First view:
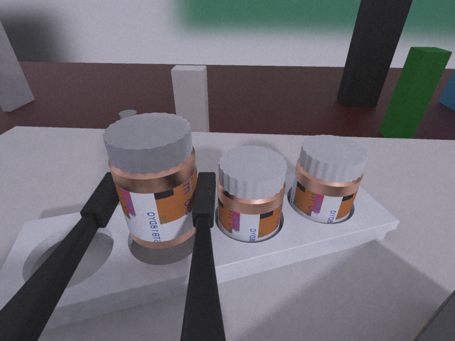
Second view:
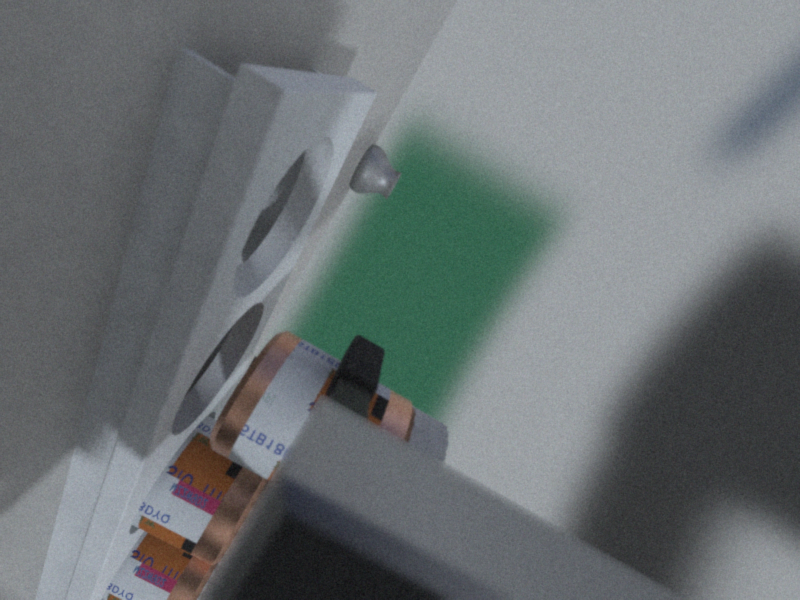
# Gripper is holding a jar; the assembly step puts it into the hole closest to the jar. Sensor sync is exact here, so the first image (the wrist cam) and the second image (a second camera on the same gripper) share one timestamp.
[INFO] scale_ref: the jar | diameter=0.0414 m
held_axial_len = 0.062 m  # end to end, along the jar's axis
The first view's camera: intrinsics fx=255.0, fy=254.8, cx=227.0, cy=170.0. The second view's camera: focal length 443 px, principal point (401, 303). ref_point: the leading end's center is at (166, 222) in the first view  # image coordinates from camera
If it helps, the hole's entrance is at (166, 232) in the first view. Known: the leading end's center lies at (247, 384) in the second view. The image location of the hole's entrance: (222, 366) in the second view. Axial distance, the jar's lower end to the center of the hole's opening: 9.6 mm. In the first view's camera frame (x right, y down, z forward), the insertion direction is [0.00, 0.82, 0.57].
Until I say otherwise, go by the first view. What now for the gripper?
It's lined up and straight, so push it straight in.
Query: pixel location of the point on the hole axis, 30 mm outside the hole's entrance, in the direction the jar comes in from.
(159, 195)
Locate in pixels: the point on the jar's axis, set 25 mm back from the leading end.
(159, 190)
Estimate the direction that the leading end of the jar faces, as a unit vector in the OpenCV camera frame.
[0.00, 0.82, 0.57]
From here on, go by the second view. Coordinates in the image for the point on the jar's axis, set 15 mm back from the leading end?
(289, 408)
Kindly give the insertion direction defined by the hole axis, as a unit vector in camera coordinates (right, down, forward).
[-0.86, -0.51, -0.08]
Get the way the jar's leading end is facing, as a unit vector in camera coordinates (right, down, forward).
[-0.86, -0.51, -0.08]
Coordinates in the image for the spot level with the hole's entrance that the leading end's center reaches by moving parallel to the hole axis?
(219, 369)
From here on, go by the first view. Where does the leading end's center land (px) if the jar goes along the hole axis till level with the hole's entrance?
(168, 233)
